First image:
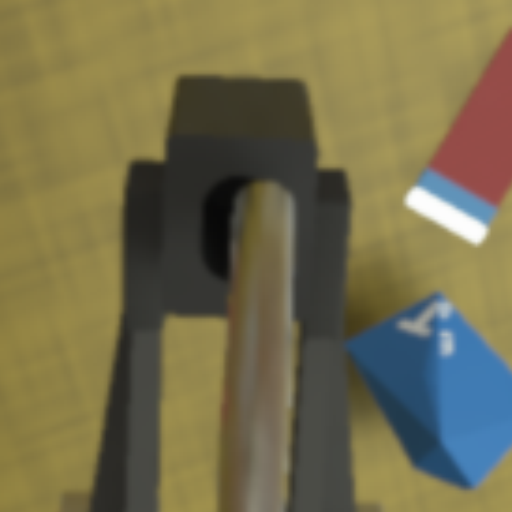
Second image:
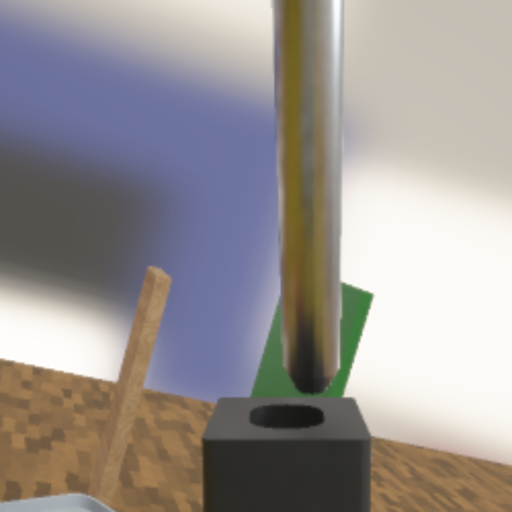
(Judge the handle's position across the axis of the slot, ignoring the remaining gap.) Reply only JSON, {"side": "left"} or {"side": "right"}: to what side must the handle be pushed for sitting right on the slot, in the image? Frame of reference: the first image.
{"side": "left"}
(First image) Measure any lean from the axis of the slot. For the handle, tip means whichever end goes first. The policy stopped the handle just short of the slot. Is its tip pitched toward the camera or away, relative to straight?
Its tip is pitched toward the camera.
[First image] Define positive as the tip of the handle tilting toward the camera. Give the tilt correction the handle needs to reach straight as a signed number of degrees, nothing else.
-21
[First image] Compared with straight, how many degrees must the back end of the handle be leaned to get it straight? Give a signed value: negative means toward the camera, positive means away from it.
-21°
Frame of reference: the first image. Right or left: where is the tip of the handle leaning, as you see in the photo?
right
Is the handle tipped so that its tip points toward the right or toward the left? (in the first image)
Its tip points toward the right.
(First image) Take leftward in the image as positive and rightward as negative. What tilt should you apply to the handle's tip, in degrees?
3°
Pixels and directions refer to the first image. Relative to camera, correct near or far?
Far
